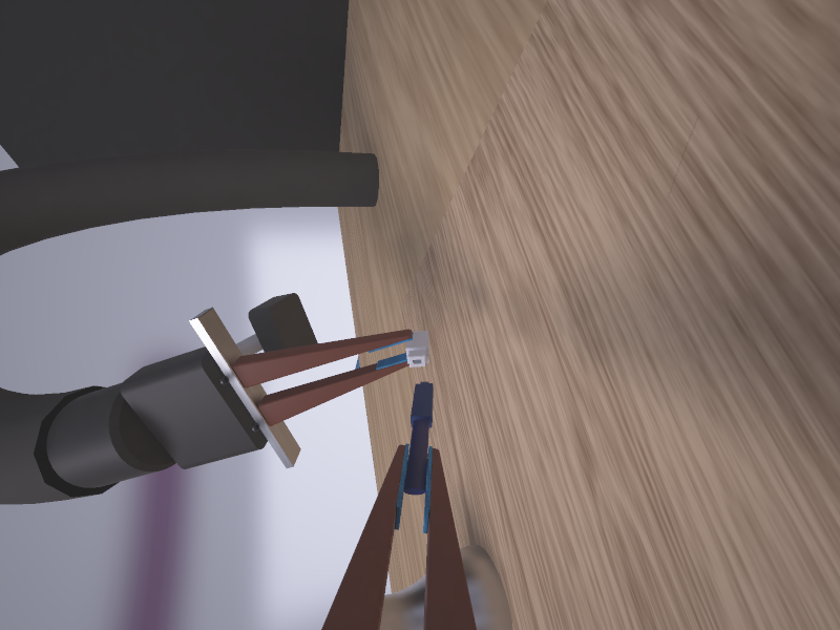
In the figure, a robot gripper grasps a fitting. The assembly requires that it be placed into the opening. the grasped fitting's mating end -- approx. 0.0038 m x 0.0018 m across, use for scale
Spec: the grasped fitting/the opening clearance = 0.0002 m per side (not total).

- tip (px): (424, 383)
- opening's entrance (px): (417, 361)
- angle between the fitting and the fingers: 0°
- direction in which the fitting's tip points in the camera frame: [0.07, -0.27, 0.96]
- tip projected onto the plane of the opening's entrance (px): (425, 366)
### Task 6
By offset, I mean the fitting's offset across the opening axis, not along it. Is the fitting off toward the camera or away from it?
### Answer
away
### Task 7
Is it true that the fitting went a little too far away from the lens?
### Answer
Yes
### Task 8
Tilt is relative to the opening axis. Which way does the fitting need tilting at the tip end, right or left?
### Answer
Left
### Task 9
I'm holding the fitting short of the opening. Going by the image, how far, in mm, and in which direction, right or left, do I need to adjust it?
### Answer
4.0 mm, left
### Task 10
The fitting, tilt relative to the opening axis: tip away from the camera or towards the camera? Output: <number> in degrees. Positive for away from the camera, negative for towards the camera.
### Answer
8
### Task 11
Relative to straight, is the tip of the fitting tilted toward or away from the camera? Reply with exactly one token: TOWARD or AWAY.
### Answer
AWAY
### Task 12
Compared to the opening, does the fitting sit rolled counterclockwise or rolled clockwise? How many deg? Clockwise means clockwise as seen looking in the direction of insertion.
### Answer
Can't tell exactly from this view: probably between 13° clockwise and 25° counterclockwise. A closer look or another angle would help.
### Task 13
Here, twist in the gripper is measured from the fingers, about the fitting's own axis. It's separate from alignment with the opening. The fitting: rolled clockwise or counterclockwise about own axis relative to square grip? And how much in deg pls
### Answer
Unclear from this view: probably between 2° clockwise and 35° counterclockwise. I'd look again from closer, or from another side.
